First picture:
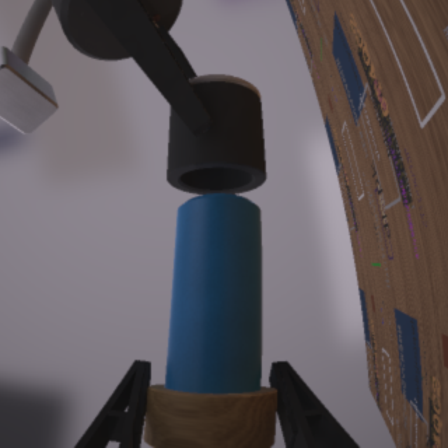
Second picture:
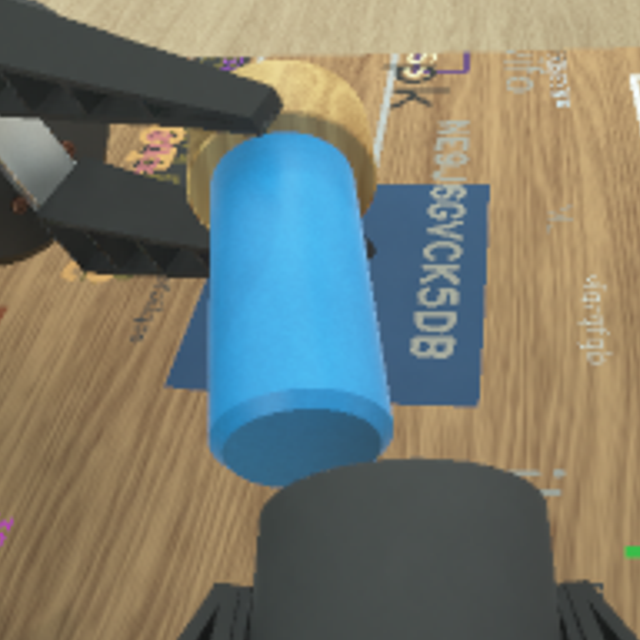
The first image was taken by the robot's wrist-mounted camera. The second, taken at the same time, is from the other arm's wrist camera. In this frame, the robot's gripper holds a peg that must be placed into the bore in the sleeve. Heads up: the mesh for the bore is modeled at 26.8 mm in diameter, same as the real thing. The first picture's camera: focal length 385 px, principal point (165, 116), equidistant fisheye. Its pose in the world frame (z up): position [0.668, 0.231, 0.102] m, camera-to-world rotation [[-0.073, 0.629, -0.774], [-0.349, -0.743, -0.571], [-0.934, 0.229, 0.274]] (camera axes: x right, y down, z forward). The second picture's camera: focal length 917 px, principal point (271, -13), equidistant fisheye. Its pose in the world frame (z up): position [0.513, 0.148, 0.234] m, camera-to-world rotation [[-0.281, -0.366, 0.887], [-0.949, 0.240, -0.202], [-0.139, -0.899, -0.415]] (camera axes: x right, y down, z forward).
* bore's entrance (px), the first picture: (216, 181)
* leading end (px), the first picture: (219, 207)
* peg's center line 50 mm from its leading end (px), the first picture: (213, 368)
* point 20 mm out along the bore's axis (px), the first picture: (216, 235)
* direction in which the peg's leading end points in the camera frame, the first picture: [0.07, -0.82, 0.57]
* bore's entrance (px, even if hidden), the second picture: (403, 522)
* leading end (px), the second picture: (302, 451)
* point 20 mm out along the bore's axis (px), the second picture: (400, 396)
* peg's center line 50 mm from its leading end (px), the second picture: (284, 211)
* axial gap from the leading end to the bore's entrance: 14 mm
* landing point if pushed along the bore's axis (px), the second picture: (297, 538)
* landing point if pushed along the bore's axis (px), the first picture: (219, 166)
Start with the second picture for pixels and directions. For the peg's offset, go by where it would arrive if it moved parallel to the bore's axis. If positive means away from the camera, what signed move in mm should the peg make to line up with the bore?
-6 mm
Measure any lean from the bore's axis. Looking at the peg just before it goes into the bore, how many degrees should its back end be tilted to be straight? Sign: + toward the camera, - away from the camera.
+2°
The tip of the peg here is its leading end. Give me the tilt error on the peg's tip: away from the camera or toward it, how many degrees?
Toward the camera, 2°
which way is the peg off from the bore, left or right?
left
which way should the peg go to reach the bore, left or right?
right
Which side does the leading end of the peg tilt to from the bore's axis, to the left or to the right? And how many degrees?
right, 6°
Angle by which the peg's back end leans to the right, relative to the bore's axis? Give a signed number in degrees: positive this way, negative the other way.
-6
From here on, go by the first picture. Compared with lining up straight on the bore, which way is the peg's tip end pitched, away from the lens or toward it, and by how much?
Away from the lens, 7°
